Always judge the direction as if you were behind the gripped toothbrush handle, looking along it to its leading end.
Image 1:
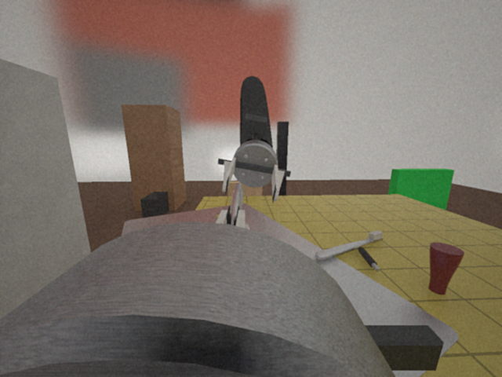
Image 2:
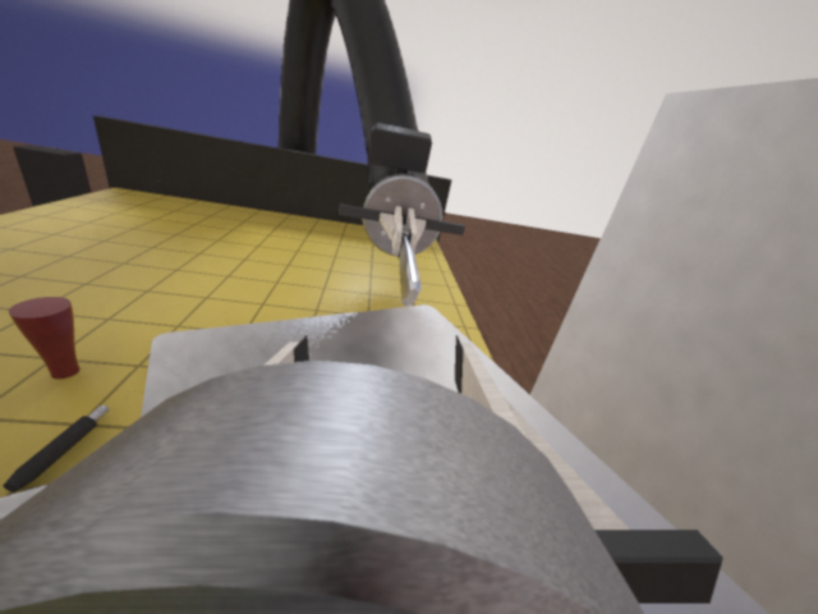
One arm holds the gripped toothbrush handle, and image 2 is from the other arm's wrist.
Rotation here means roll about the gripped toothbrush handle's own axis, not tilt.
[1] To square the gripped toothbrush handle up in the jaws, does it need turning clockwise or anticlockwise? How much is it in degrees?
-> 14° clockwise
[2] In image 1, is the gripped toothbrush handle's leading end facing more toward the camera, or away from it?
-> Away
